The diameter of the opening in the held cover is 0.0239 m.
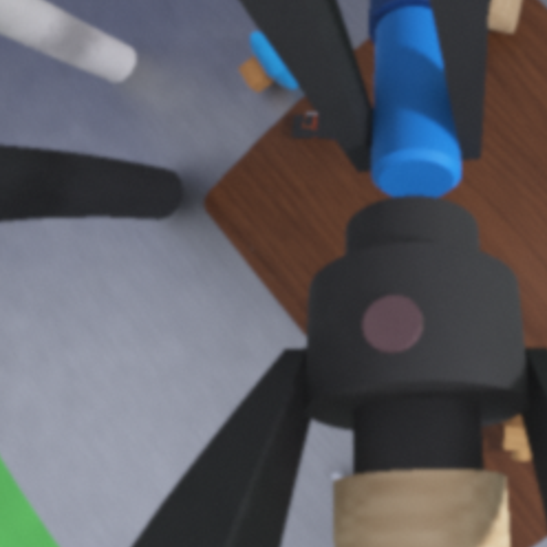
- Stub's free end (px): (416, 181)
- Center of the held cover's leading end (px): (411, 232)
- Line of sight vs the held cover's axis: 59 degrees
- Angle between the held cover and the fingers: 45 degrees
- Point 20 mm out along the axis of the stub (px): (417, 248)
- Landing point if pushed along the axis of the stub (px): (411, 186)
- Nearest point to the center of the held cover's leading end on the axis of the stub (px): (417, 227)
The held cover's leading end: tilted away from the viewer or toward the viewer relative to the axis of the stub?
Away
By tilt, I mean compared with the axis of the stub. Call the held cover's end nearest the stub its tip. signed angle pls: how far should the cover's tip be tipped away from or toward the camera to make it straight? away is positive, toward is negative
-3°
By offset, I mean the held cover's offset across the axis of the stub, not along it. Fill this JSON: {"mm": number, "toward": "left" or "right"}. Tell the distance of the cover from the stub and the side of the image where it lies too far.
{"mm": 1.5, "toward": "left"}
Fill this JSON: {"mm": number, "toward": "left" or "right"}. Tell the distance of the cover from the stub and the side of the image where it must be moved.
{"mm": 1.5, "toward": "right"}
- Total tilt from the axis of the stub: 3 degrees
